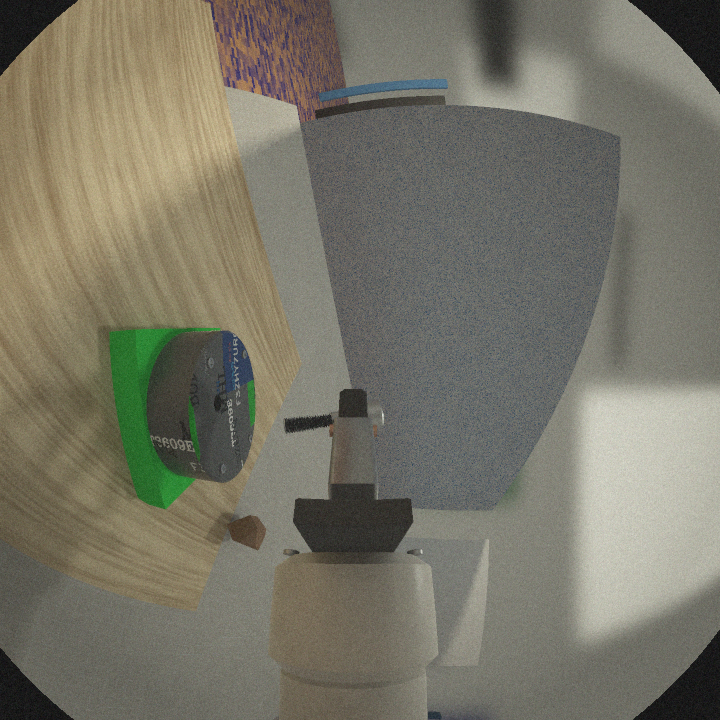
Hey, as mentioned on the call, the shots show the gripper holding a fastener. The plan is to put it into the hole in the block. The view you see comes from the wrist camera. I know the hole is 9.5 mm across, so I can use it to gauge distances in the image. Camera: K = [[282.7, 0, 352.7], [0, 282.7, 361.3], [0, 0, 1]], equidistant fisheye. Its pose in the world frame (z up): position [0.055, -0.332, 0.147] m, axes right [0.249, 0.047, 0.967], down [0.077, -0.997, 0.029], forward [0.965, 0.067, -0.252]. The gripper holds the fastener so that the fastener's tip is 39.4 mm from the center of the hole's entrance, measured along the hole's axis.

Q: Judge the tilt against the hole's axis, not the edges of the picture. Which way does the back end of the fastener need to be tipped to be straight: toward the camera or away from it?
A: The back end needs to be tipped toward the camera.

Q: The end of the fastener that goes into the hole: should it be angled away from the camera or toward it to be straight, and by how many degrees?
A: Away from the camera, 6°

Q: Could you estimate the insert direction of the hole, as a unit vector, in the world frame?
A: [-0.25, -0.05, -0.97]
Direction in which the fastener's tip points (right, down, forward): [-0.98, 0.12, -0.13]
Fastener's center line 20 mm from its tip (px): (326, 420)

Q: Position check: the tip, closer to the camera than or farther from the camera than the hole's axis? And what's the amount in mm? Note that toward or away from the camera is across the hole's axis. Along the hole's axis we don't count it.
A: 7.2 mm closer

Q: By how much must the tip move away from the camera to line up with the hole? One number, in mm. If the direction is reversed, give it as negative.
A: 7.2

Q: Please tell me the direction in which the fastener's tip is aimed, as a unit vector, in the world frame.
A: [-0.36, -0.18, -0.92]

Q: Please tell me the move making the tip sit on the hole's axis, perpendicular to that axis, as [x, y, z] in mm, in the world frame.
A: [8.0, 9.0, -2.5]

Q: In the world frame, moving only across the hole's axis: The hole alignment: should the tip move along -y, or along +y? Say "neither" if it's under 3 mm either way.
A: +y
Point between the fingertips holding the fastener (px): (353, 410)
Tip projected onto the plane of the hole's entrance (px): (212, 421)
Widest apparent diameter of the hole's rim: 18 px
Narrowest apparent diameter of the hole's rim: 8 px

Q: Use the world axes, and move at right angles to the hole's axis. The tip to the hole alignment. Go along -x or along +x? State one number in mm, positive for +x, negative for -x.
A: 8.0

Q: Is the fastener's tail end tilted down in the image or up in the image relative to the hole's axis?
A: Up

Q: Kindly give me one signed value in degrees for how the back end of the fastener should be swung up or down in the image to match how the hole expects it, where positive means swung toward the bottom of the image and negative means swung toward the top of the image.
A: +8°
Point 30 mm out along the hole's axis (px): (270, 405)
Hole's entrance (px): (218, 403)
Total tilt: 10°
